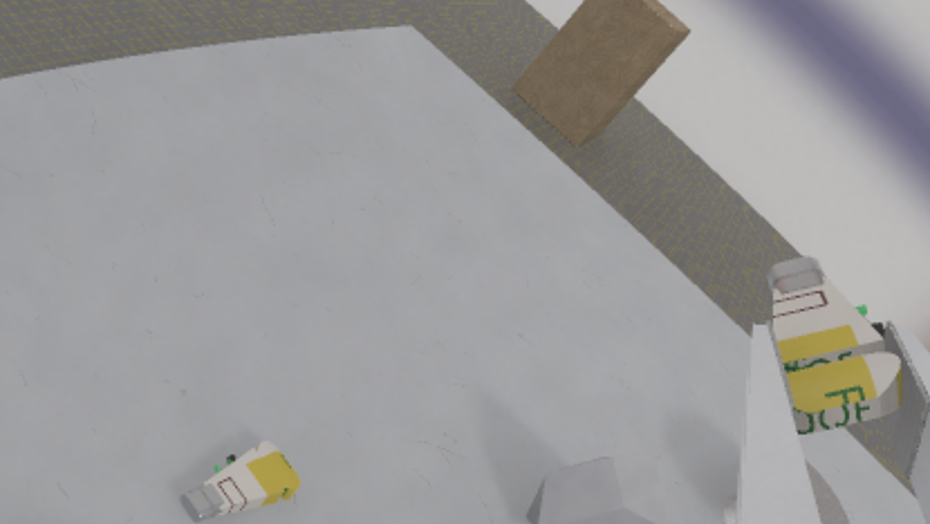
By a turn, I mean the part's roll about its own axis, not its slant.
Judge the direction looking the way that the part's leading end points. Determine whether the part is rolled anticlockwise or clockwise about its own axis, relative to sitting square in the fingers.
Anticlockwise
